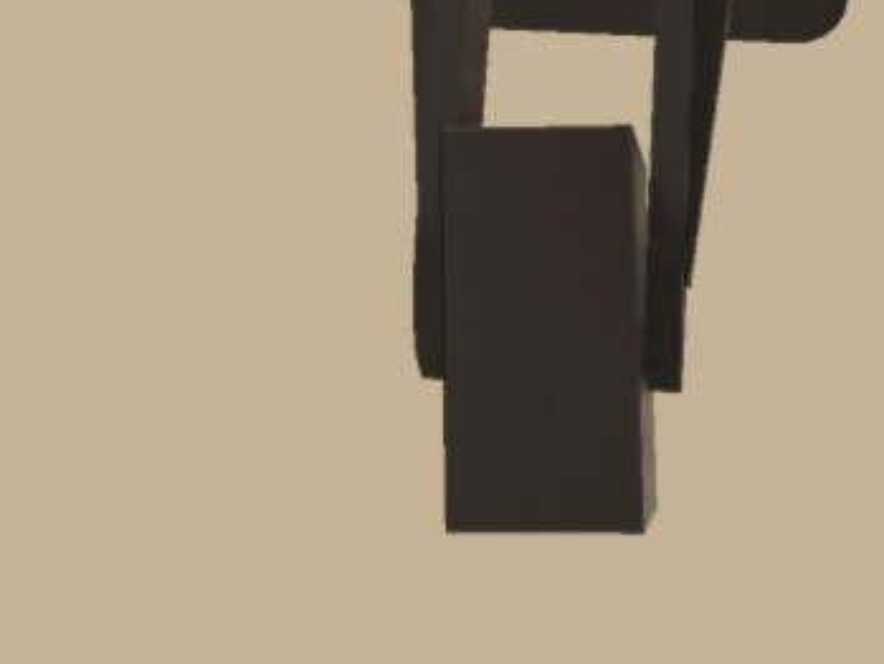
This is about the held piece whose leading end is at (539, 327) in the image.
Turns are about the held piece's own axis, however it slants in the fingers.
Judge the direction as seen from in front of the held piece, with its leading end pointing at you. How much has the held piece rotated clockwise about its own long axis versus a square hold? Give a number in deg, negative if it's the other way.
-3
